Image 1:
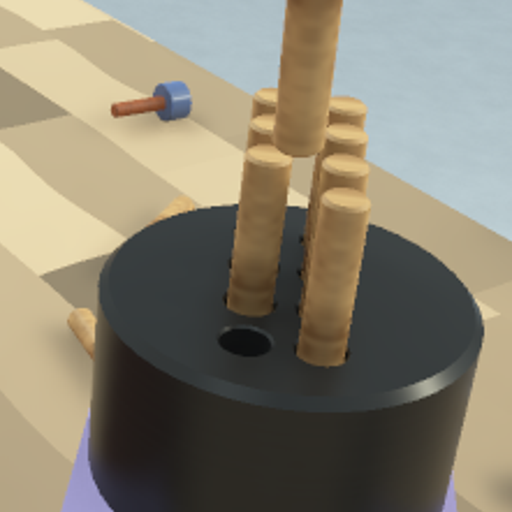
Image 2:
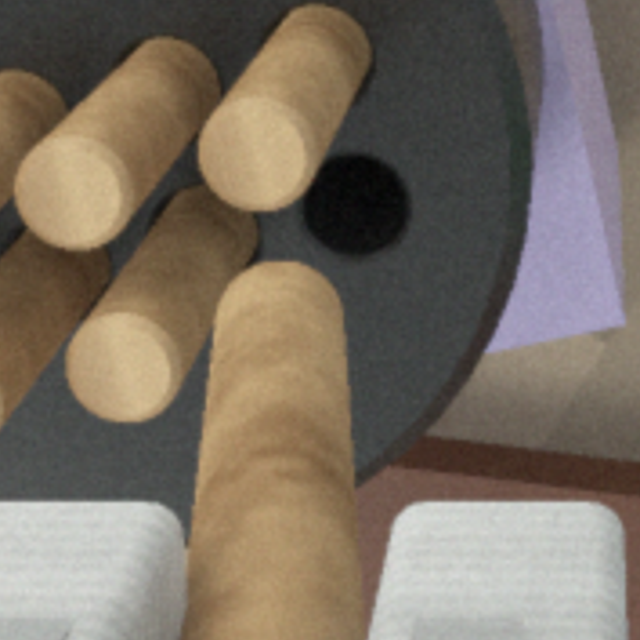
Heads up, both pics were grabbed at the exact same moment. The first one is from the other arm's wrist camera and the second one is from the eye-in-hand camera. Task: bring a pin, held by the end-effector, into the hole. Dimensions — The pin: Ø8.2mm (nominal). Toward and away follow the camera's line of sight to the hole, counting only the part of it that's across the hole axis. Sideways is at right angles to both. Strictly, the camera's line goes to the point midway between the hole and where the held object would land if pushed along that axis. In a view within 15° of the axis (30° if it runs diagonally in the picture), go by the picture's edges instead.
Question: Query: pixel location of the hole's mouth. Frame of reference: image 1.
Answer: [245, 340]
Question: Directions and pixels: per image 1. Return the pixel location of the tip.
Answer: [298, 145]
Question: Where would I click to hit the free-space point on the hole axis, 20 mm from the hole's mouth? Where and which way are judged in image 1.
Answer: [258, 239]
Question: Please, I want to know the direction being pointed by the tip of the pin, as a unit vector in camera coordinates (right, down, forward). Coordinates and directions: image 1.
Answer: [-0.05, 0.78, 0.63]
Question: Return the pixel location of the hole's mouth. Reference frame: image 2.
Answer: [354, 207]
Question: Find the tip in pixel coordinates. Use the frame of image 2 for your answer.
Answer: [280, 317]
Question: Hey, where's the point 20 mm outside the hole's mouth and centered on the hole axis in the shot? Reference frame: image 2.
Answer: [321, 287]
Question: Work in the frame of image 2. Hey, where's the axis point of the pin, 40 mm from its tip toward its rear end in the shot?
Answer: [272, 623]
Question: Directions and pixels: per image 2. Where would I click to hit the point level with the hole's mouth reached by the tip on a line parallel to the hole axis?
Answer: [351, 158]
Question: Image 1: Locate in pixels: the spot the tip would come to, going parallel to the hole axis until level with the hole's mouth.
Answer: [269, 346]
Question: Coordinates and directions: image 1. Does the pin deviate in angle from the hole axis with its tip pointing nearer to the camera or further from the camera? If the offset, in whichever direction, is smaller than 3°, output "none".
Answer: Further
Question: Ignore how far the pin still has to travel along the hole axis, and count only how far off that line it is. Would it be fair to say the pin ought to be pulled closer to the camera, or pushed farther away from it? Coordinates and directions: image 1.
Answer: pushed
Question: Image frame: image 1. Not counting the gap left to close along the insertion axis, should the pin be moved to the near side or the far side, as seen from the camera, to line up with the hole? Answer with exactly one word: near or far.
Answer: far
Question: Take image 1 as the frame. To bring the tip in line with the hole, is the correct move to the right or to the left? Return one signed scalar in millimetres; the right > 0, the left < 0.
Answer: -4.3
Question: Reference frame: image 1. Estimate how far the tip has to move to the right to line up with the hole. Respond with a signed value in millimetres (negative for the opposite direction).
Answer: -4.3
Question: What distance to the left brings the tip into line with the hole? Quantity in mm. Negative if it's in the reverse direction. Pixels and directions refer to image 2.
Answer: -1.8
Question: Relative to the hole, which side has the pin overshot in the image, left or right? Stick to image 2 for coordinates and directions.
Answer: Left
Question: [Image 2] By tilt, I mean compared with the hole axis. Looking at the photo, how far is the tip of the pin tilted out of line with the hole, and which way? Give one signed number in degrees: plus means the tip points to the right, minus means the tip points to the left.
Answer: -7.8°
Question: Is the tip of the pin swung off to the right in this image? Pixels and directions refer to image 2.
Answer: No.
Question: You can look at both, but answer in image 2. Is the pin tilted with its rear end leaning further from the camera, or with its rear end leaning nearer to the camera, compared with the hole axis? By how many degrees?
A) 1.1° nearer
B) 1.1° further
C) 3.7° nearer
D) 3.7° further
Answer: C
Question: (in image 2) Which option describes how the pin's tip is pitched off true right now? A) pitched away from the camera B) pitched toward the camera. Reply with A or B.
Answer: A
